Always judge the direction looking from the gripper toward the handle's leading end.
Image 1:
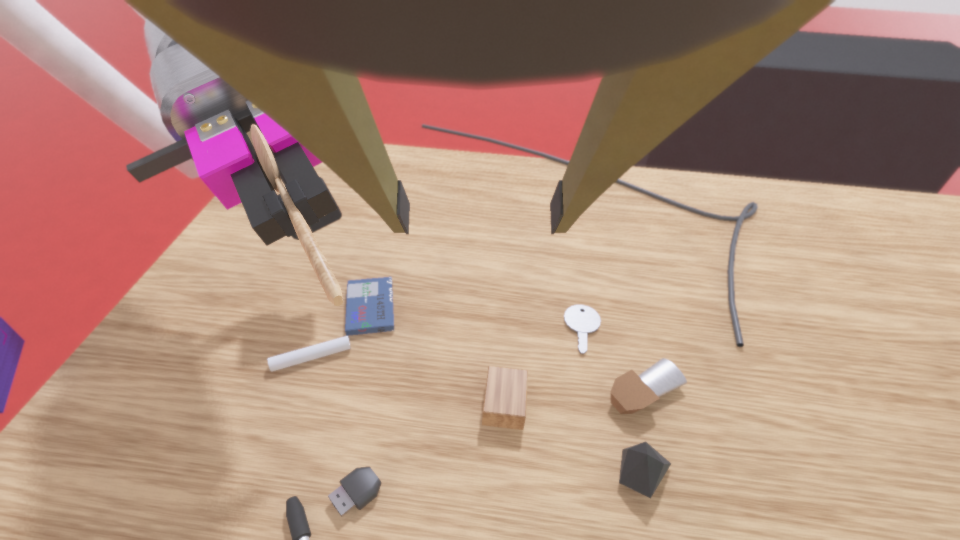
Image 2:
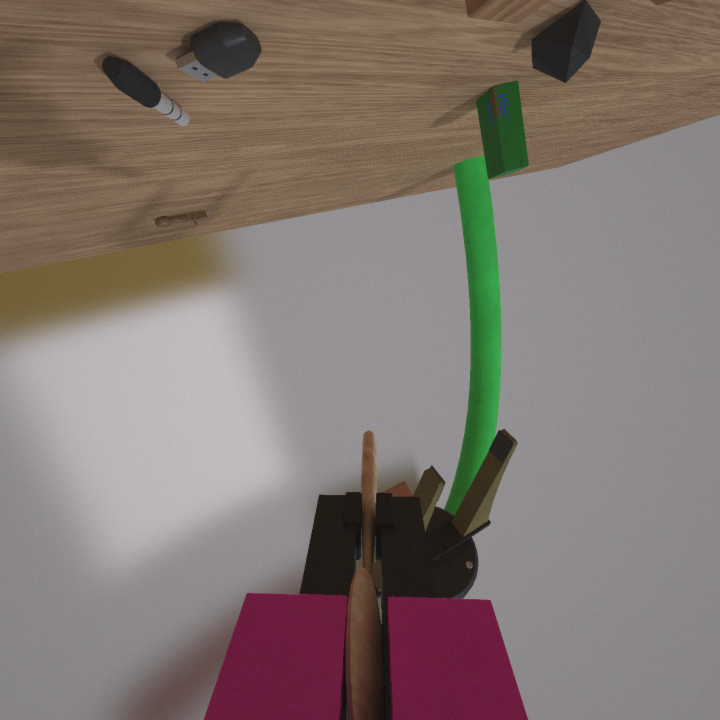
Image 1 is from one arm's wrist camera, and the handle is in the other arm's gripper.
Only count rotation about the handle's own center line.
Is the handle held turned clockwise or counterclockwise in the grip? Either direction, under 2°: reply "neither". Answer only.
Counterclockwise
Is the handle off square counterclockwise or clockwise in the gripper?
Counterclockwise
